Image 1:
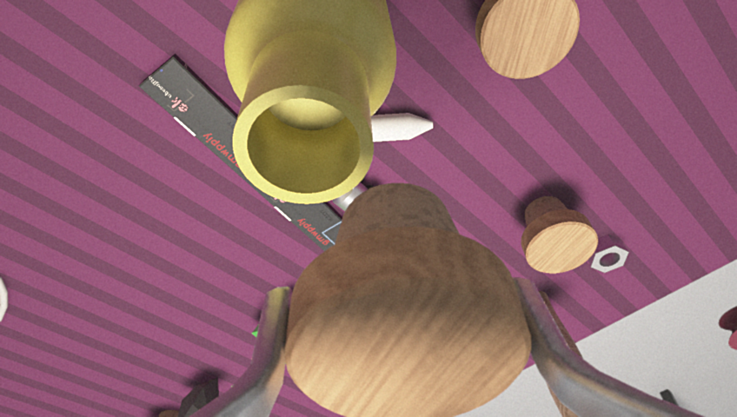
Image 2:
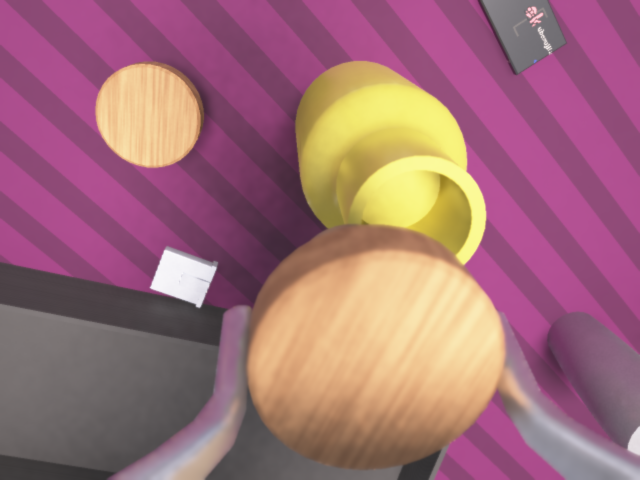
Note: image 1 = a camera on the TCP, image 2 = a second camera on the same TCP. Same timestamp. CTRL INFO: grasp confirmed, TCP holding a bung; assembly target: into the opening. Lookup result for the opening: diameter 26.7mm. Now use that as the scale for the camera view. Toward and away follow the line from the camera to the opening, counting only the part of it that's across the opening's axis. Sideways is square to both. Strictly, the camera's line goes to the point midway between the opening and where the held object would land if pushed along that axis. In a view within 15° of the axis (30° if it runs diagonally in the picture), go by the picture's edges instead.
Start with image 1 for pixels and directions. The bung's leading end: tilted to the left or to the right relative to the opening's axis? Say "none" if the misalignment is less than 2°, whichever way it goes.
none

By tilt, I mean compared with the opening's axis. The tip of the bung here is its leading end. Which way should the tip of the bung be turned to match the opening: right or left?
Left

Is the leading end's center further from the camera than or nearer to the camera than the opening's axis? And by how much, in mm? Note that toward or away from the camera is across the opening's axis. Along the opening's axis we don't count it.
Nearer, 0.4 mm
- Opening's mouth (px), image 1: x=304, y=149
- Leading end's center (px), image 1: x=395, y=225
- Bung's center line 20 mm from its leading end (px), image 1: x=402, y=305
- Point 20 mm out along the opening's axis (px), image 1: x=299, y=203
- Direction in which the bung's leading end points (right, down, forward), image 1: [-0.02, -0.64, 0.77]
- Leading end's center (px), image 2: x=349, y=275
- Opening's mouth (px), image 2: x=416, y=224
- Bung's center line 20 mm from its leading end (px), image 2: x=366, y=330
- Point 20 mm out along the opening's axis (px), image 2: x=437, y=259
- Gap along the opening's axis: 28.1 mm
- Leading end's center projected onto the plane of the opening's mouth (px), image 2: x=336, y=222
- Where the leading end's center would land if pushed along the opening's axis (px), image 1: x=385, y=146

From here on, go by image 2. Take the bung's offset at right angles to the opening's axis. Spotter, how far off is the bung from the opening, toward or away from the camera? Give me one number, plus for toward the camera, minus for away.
+8.3 mm

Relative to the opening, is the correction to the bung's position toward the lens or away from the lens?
Away from the lens
